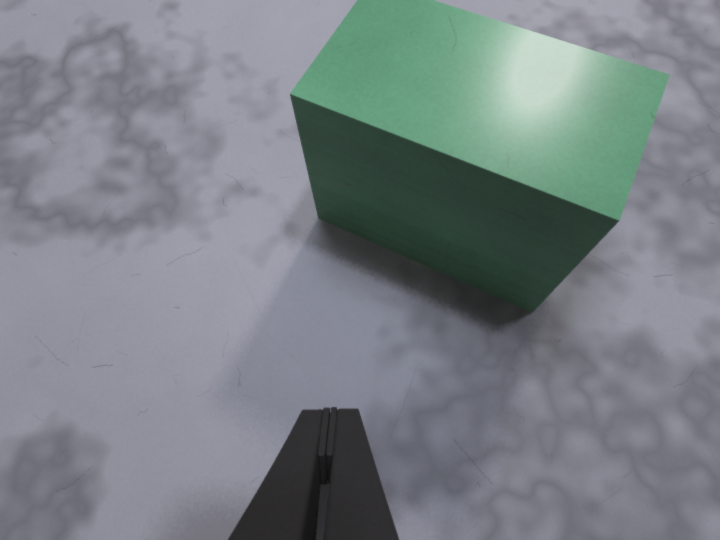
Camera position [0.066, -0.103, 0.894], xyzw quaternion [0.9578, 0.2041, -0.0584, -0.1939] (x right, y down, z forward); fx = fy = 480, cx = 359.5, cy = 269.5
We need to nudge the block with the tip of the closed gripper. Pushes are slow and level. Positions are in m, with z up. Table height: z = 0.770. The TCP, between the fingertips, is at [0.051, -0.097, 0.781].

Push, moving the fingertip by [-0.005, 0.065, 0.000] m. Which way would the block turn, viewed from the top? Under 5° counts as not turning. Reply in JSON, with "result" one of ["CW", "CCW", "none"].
{"result": "CW"}

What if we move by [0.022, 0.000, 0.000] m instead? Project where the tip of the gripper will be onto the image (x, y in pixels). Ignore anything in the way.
[420, 463]

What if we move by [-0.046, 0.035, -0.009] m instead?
[244, 239]

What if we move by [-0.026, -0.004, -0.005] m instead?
[231, 392]
